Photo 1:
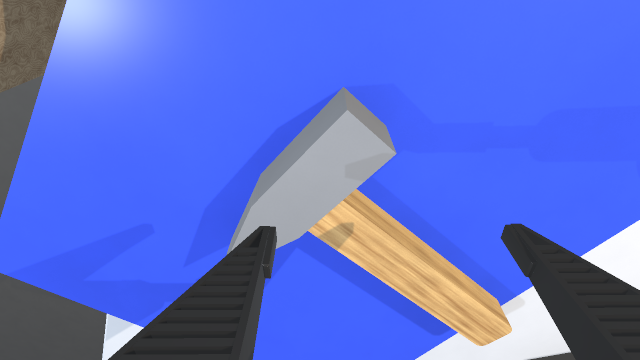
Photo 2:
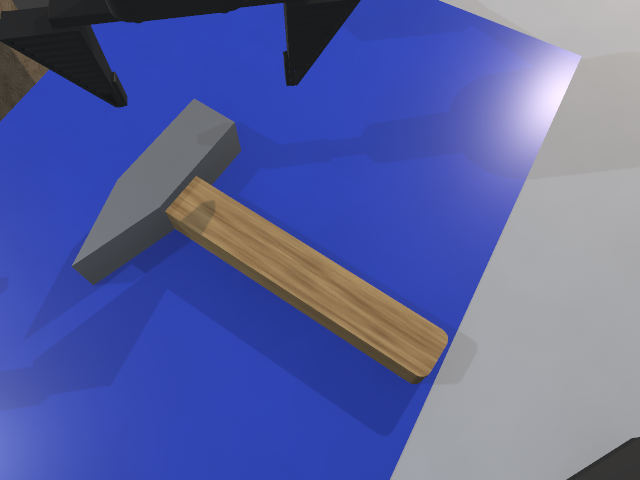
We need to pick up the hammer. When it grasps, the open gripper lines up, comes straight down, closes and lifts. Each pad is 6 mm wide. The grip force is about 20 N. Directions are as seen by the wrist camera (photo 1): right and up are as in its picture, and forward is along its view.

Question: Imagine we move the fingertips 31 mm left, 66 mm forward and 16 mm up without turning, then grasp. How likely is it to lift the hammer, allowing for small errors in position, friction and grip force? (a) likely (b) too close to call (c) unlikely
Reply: b

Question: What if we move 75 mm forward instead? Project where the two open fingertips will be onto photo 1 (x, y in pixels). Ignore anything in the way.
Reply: [293, 212] and [432, 211]

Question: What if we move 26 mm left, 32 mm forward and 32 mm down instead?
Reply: [228, 292] and [406, 291]

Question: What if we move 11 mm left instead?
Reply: [246, 232] and [471, 230]

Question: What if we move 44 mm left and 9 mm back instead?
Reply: [141, 236] and [382, 234]

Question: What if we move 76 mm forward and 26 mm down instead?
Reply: [293, 258] and [432, 257]

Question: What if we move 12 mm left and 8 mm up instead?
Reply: [241, 208] and [466, 206]

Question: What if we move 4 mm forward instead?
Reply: [277, 231] and [496, 229]

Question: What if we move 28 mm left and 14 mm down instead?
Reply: [198, 271] and [422, 269]
